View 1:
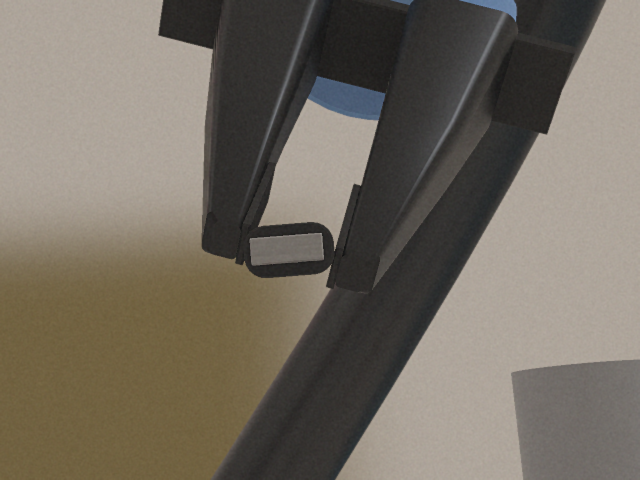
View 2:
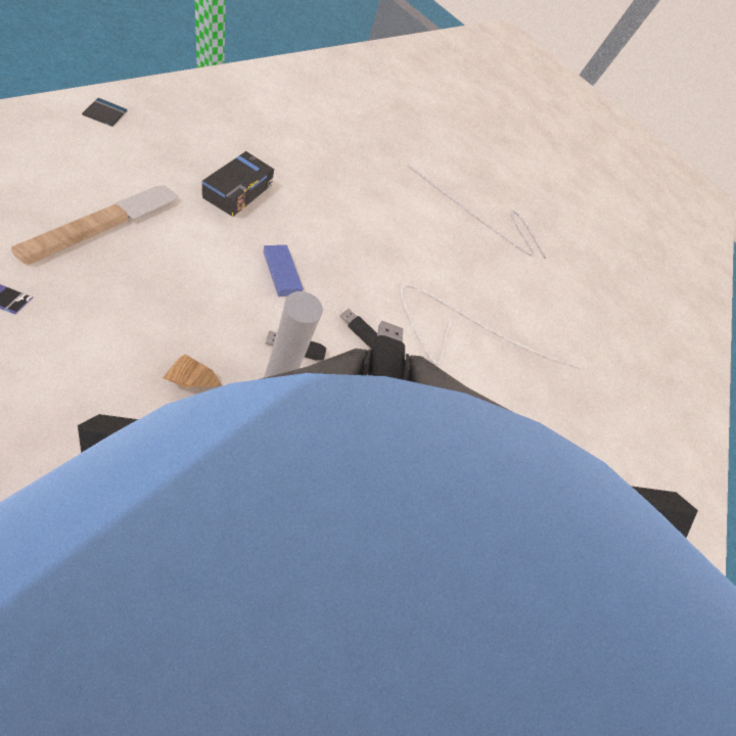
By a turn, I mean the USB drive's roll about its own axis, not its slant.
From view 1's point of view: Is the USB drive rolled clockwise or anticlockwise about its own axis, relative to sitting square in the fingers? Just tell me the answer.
Anticlockwise
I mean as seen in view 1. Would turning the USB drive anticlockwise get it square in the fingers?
No
